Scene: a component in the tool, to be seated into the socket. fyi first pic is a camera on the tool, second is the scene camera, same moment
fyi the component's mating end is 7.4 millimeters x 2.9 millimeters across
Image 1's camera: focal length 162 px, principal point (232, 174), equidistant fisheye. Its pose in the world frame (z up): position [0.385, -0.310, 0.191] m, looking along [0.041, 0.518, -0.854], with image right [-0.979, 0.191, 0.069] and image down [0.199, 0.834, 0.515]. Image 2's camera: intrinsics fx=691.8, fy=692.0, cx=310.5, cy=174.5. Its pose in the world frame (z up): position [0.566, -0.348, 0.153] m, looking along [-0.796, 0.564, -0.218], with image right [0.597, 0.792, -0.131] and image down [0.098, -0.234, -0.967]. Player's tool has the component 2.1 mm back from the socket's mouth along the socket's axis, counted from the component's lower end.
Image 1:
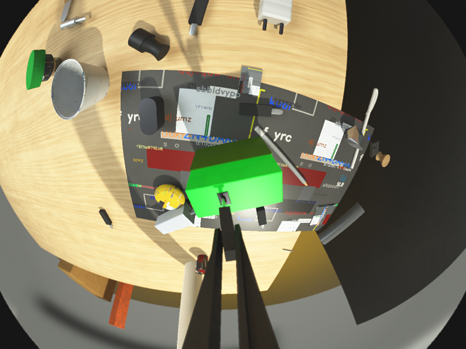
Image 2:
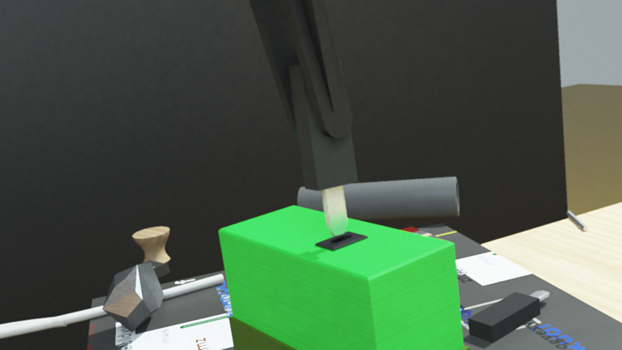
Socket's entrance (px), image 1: (224, 199)
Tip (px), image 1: (222, 199)
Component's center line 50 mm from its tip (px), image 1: (231, 252)
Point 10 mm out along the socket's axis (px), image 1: (224, 207)
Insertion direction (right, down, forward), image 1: [-0.07, -0.52, 0.85]
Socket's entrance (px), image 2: (341, 239)
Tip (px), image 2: (338, 234)
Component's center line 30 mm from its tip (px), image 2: (325, 138)
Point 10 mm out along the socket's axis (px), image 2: (337, 208)
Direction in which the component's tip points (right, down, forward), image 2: [0.14, 0.98, 0.14]
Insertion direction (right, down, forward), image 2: [0.13, 0.97, 0.22]
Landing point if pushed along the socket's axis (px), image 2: (339, 240)
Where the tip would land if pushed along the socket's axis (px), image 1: (222, 198)
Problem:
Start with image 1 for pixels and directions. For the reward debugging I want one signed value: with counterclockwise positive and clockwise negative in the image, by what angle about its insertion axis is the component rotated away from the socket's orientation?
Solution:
-8°
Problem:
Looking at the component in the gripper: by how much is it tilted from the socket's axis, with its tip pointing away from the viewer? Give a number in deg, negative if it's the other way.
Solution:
-1
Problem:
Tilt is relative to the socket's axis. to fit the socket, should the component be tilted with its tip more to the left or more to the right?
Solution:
right
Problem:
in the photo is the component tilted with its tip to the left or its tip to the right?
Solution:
left
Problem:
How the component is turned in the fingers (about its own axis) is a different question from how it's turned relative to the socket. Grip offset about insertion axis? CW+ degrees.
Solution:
+12°
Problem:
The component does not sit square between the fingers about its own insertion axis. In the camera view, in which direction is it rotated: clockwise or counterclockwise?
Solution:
Clockwise
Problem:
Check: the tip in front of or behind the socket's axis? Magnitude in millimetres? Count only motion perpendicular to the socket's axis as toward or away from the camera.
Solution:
In front, 1.2 mm
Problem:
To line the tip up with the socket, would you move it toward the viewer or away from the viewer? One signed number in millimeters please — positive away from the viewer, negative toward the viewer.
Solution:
1.2
